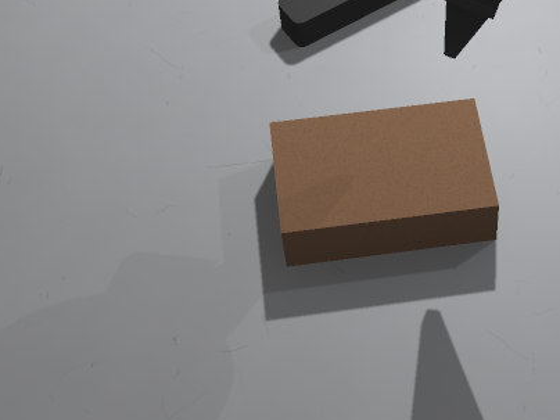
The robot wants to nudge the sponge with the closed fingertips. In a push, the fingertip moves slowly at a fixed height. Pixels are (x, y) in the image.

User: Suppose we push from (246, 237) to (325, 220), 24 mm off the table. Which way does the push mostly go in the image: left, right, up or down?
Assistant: right

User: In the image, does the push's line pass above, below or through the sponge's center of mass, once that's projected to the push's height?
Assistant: Below it

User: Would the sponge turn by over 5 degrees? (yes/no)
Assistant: yes
